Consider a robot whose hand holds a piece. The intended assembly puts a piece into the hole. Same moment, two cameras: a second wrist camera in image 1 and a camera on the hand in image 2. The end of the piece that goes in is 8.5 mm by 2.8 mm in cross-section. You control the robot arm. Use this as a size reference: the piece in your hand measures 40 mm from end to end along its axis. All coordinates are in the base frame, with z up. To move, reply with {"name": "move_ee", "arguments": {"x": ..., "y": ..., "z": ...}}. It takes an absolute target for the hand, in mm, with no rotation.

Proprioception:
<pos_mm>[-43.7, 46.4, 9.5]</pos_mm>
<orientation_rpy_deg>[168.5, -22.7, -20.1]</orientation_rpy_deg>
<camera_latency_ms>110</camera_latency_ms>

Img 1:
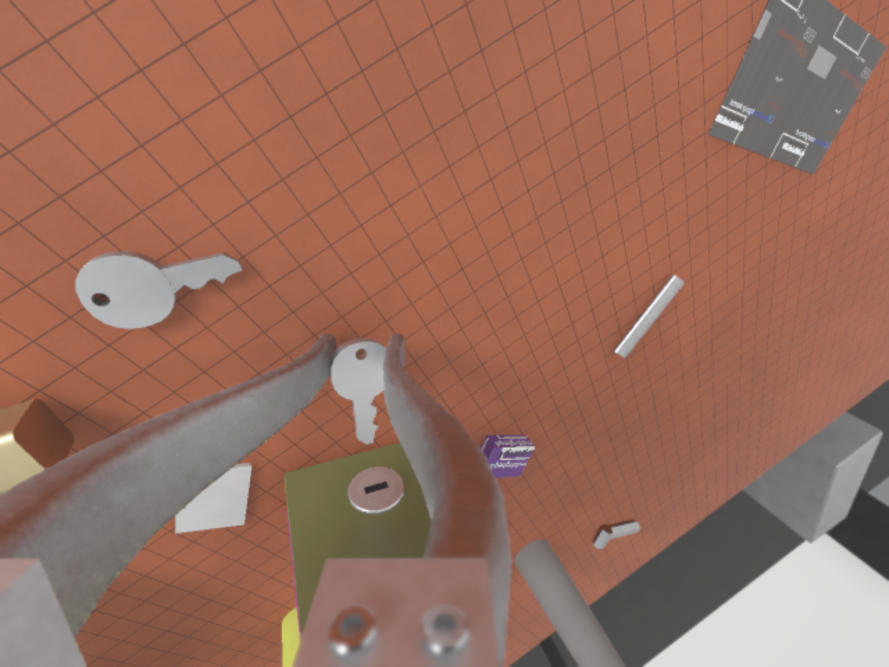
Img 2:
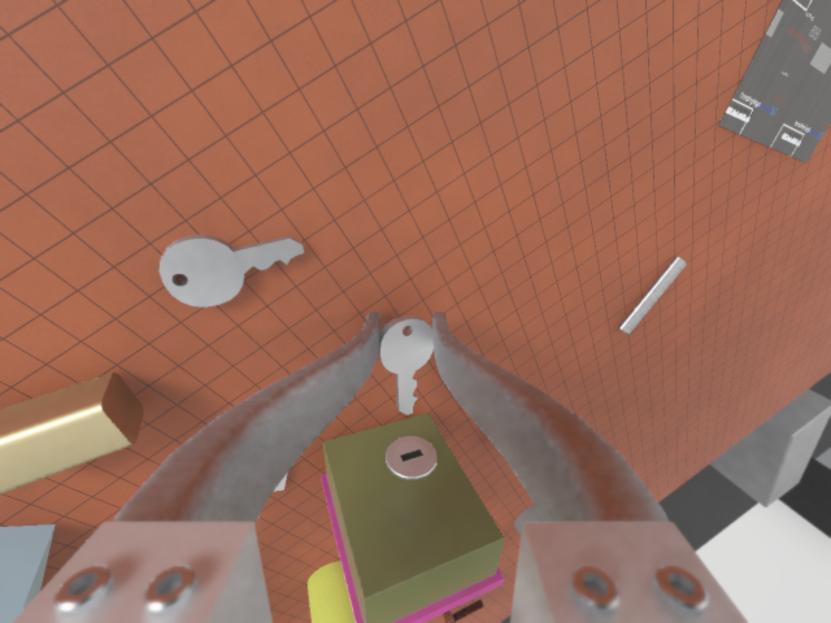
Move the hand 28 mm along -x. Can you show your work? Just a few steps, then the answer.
Now at [-43.7, 46.4, 9.5]
Move by [-28.0, 0.0, 0.0]
x: -43.7 - 28.0 = -71.7
y: 46.4 + 0.0 = 46.4
z: 9.5 + 0.0 = 9.5
=> {"name": "move_ee", "arguments": {"x": -71.7, "y": 46.4, "z": 9.5}}
